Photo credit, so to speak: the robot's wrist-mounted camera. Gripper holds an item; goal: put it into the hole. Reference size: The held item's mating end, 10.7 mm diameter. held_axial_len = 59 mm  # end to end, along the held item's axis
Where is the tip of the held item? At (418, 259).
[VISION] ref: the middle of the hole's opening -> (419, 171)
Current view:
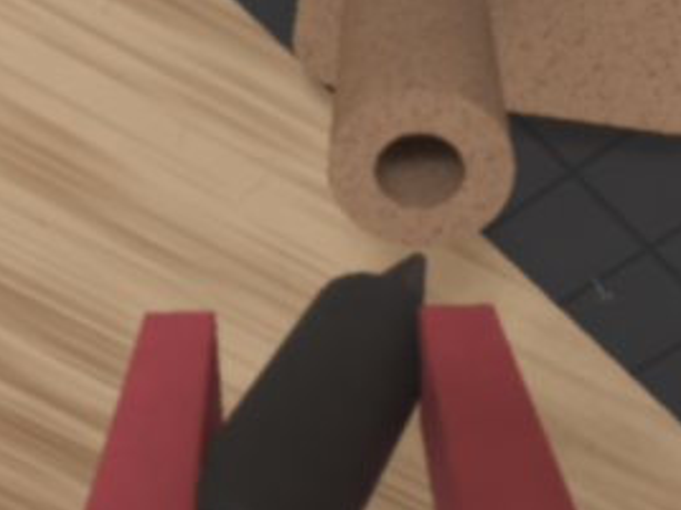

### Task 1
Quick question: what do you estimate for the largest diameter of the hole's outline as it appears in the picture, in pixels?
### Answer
91 px

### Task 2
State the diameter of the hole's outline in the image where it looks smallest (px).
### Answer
76 px

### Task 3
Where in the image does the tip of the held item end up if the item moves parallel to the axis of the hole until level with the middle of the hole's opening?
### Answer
(417, 196)

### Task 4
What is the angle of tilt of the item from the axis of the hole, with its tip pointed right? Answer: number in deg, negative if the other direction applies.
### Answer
16

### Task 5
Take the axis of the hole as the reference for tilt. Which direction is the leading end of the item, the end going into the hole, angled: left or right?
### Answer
right

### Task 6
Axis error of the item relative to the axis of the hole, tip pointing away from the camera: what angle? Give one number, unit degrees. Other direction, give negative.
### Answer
8

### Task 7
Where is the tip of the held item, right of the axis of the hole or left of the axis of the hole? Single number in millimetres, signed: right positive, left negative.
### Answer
-0.4

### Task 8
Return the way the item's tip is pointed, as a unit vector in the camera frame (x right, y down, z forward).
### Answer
[0.43, -0.35, 0.83]

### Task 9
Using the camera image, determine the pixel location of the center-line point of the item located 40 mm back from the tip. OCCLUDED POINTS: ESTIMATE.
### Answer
(304, 447)

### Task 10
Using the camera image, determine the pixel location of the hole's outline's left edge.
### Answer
(374, 172)

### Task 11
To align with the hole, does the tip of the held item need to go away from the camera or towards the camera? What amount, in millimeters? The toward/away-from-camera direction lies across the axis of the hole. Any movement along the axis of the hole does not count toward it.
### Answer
Towards, 4.0 mm

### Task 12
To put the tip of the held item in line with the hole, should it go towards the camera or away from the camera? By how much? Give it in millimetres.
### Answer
Towards, 4.0 mm

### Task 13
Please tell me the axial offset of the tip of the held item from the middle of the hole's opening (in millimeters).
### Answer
14.6 mm
